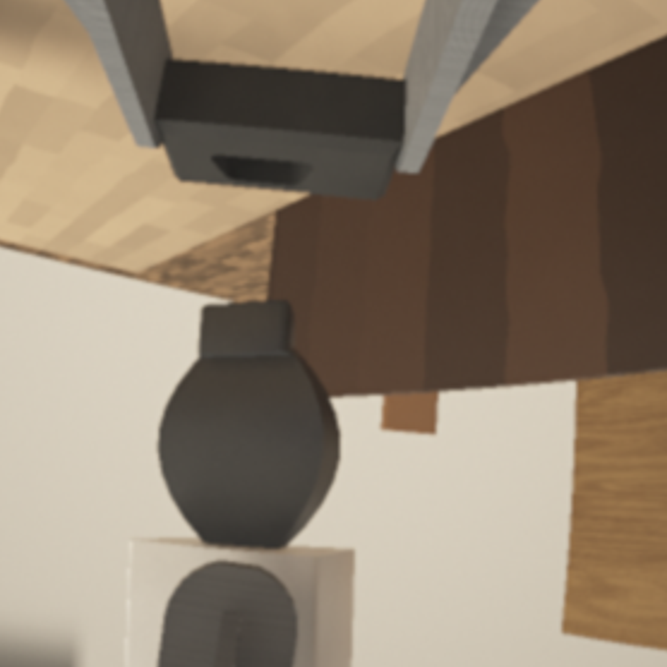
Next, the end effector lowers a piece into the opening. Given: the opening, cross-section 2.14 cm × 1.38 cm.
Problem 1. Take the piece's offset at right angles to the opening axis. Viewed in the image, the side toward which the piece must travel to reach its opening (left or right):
Left

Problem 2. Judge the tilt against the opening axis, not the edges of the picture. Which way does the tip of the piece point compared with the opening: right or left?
Left

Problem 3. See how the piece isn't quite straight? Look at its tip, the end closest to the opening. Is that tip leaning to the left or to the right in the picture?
Left

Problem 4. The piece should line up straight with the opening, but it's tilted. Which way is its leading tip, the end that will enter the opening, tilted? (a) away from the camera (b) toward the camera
a

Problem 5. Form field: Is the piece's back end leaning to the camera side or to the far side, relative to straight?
The back end leans 3° to the camera side.
